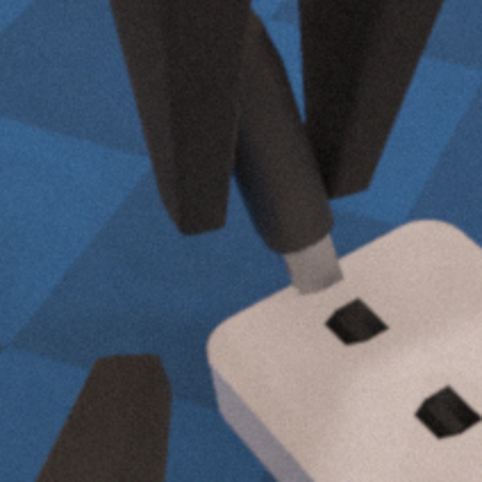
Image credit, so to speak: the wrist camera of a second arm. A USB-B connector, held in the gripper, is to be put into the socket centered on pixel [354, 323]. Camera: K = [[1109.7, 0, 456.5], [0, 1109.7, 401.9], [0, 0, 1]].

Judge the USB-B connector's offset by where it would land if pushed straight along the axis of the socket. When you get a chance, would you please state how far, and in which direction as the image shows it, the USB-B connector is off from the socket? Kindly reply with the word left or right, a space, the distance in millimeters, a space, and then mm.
left 6.0 mm
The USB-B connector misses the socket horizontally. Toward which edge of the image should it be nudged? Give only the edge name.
right
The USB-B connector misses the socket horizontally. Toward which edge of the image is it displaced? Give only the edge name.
left
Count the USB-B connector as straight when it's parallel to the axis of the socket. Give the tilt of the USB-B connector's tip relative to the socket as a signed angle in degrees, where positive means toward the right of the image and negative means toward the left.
+10°
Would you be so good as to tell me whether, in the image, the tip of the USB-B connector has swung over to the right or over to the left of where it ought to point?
It has swung 10° over to the right.
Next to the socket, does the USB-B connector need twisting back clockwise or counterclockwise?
counterclockwise
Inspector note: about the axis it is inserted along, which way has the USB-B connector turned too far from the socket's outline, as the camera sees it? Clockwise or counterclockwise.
clockwise
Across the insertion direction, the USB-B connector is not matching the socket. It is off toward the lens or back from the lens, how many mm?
Back from the lens, 5.8 mm.
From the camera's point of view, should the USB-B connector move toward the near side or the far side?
Toward the near side.
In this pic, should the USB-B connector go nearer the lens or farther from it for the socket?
Nearer
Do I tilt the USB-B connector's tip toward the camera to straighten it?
Yes.
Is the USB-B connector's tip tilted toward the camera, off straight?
No.
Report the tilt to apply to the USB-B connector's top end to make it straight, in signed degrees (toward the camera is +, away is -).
-3°
